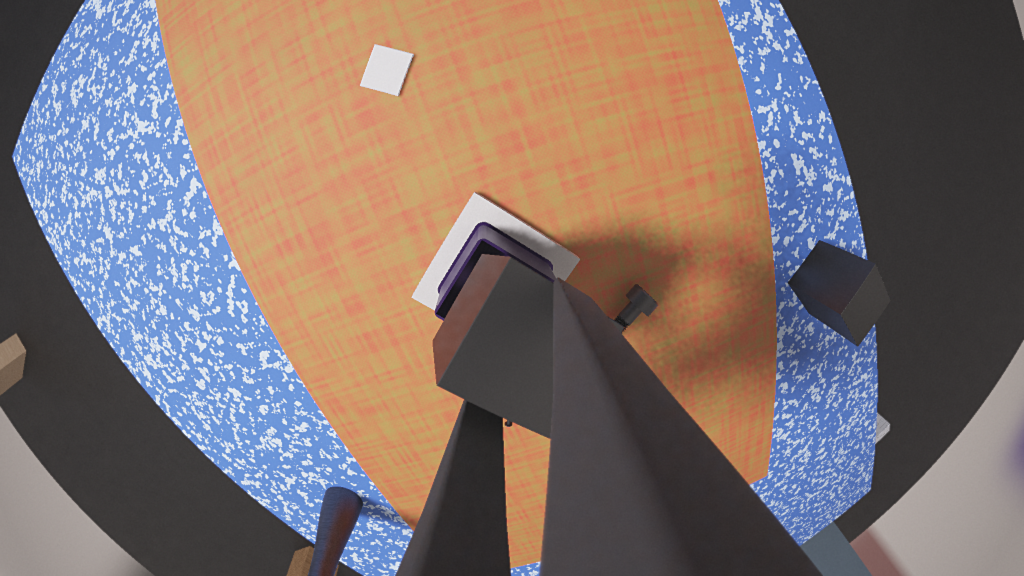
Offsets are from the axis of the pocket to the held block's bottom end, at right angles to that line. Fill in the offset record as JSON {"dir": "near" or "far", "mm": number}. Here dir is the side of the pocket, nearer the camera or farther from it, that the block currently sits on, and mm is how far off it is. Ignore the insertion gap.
{"dir": "far", "mm": 1.3}

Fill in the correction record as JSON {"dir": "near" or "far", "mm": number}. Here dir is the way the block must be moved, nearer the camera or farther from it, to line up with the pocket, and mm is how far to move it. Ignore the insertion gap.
{"dir": "near", "mm": 1.3}

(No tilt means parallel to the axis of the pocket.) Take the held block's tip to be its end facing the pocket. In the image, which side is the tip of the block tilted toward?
Left

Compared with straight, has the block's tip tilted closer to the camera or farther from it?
Farther from the camera.
